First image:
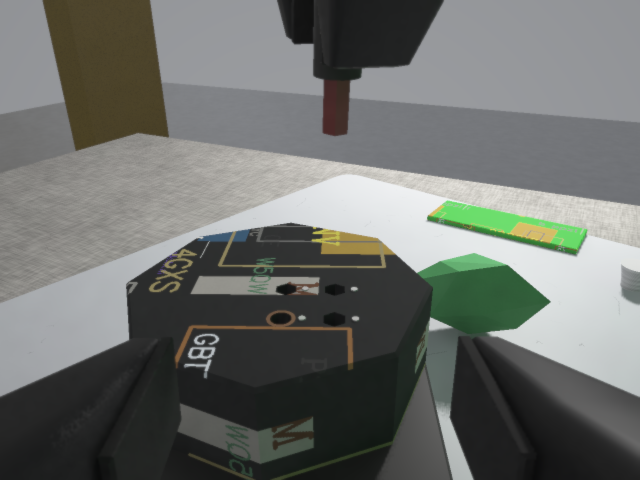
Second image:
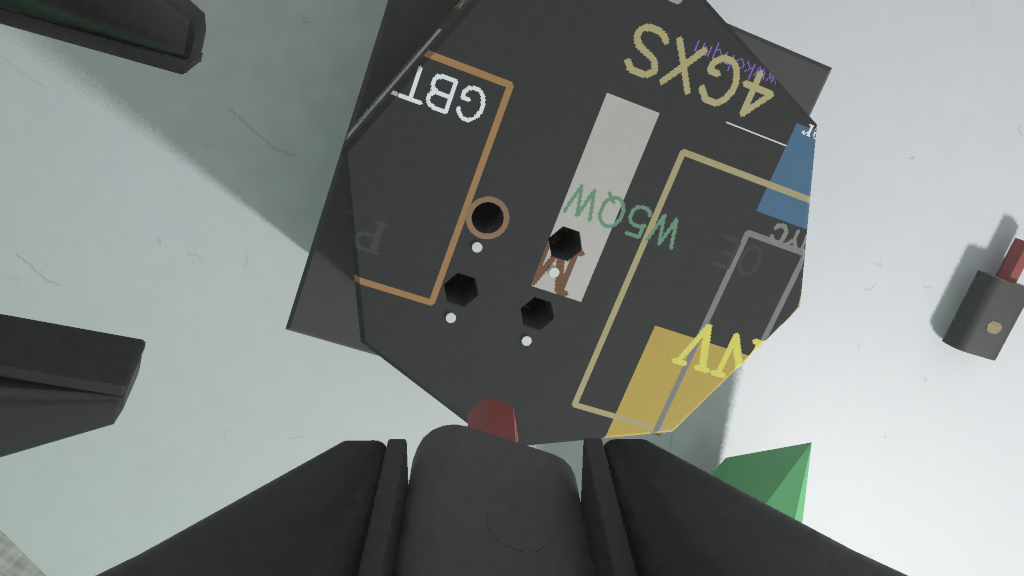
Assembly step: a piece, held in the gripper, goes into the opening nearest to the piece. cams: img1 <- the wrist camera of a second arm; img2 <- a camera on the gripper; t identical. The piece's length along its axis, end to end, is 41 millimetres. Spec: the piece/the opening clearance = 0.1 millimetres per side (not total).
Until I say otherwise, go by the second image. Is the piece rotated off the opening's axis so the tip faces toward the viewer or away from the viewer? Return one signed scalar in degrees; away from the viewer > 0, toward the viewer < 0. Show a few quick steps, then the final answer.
Tip at [492, 419]
30 mm back along its center line: [496, 567]
If it were straight, that would be at [528, 566]
The difference has a component of 5.8 px toward the viewer
At about 8.59 px/mm, that's 5.8 / 8.59 = 0.7 mm
Its back end leans asin(0.7 / 30) = 1° that way, so its tip points away from the viewer
Answer: 1

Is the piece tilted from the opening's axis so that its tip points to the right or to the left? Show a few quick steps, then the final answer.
Tip at [492, 419]
30 mm back along its center line: [496, 567]
If it were straight, that would be at [528, 566]
The difference has a component of 31.7 px to the left
At about 10.43 px/mm, that's 31.7 / 10.43 = 3.0 mm
Its back end leans asin(3.0 / 30) = 6° that way, so its tip points to the right
Answer: right
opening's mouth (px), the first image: [334, 319]
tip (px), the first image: [335, 131]
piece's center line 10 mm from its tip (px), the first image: [336, 89]
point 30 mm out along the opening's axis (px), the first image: [334, 221]
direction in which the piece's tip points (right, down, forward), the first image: [-0.02, 0.86, 0.52]
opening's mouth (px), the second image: [460, 289]
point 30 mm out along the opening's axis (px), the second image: [475, 350]
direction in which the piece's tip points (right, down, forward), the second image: [-0.02, -0.32, 0.95]
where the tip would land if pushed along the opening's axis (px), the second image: [460, 290]
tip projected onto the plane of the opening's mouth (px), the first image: [334, 319]
